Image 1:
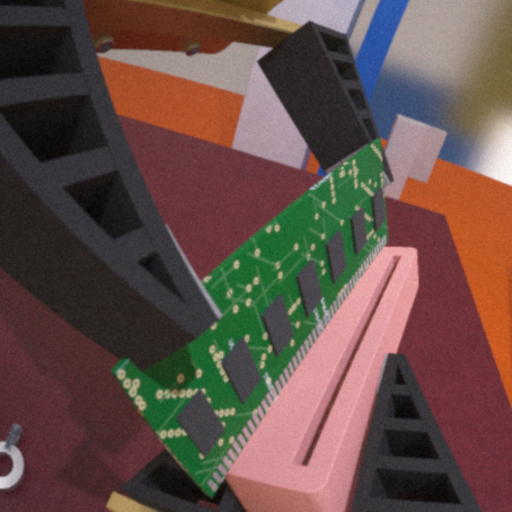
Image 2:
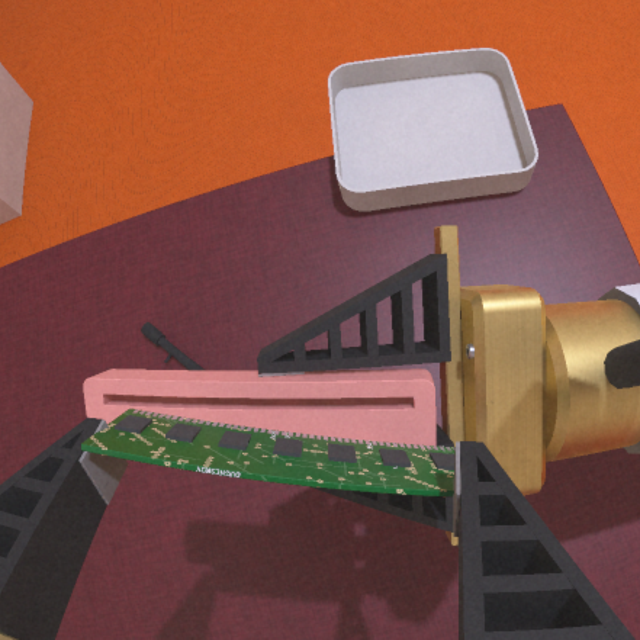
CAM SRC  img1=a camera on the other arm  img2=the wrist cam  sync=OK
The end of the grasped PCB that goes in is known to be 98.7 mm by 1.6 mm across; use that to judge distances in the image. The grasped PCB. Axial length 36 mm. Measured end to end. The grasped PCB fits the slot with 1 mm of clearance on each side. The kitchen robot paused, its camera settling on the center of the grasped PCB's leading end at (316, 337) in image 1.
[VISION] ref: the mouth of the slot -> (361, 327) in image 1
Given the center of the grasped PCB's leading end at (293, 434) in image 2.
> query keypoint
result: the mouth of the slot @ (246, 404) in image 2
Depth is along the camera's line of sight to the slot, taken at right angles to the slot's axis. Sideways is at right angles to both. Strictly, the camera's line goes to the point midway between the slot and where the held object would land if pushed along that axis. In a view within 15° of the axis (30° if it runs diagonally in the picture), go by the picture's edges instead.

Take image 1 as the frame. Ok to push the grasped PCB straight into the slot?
No. Swing the grasped PCB's rear end 8 degrees to the far side, pivoting on its leading end. Roll it 9 degrees counterclockwise, as seen from its rear end. Move the grasped PCB 12.9 mm right and 11.1 mm to the far side. Then push it straight in.
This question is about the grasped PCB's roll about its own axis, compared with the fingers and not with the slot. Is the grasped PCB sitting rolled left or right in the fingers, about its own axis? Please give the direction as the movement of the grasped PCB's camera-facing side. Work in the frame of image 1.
Left
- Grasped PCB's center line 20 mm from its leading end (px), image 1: (300, 273)
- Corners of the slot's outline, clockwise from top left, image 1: (392, 255), (401, 256), (308, 462), (292, 459)
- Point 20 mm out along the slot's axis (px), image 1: (353, 265)
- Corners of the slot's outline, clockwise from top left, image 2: (104, 394), (411, 397), (411, 408), (106, 404)
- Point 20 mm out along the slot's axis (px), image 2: (226, 423)
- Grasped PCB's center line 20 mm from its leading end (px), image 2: (289, 457)
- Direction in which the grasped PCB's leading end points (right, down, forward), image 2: [-0.18, -0.03, 0.98]
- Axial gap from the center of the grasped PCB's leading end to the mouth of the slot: 6.7 mm
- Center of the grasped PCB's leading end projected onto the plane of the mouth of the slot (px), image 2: (297, 427)
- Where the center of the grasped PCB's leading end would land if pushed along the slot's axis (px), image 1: (320, 357)
